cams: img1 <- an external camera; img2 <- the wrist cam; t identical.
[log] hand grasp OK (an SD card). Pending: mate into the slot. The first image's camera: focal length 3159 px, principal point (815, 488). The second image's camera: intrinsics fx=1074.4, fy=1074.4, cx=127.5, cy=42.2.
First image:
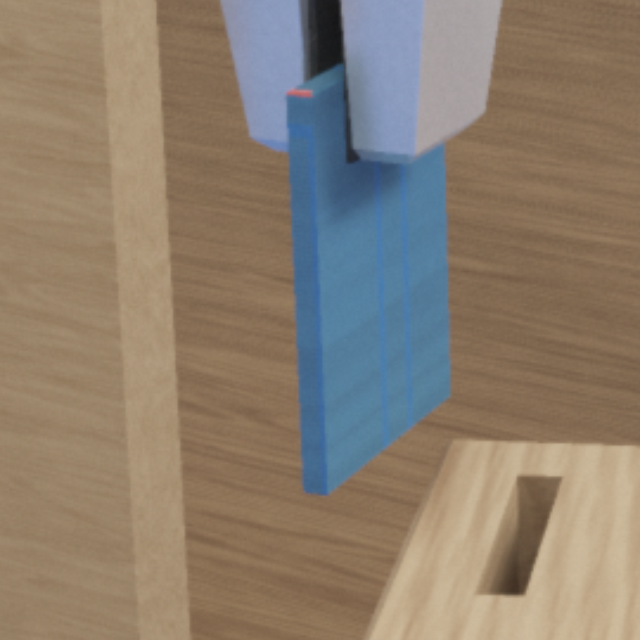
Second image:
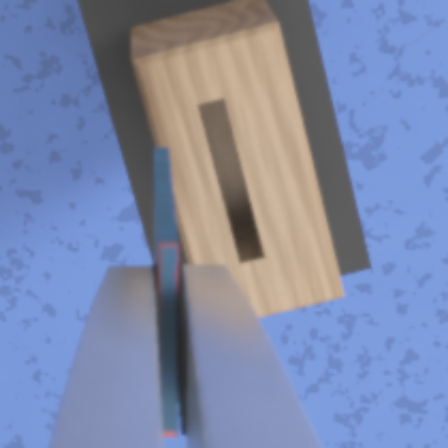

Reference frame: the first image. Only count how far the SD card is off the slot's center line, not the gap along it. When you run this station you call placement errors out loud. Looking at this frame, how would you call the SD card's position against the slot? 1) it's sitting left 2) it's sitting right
1
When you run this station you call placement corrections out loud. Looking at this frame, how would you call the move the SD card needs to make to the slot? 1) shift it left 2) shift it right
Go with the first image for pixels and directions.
2
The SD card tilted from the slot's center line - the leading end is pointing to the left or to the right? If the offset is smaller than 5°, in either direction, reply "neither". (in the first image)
neither
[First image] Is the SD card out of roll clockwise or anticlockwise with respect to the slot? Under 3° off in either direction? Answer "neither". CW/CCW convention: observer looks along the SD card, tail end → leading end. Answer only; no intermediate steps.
clockwise
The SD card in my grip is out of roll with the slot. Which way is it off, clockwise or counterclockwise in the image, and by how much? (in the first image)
Clockwise, by 15°.
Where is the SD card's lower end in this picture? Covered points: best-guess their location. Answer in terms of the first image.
(379, 443)
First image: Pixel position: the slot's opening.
(520, 532)
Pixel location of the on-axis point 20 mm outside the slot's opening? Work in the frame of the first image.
(518, 300)
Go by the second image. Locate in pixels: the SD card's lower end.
(161, 227)
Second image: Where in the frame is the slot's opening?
(231, 182)
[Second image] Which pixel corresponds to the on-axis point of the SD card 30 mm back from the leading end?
(168, 334)
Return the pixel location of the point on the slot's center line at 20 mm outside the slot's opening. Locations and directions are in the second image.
(246, 239)
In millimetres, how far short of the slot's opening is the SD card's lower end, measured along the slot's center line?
8 mm
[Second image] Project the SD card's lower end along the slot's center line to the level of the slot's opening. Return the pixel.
(159, 206)
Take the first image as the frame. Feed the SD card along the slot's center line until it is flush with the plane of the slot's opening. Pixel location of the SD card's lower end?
(382, 531)
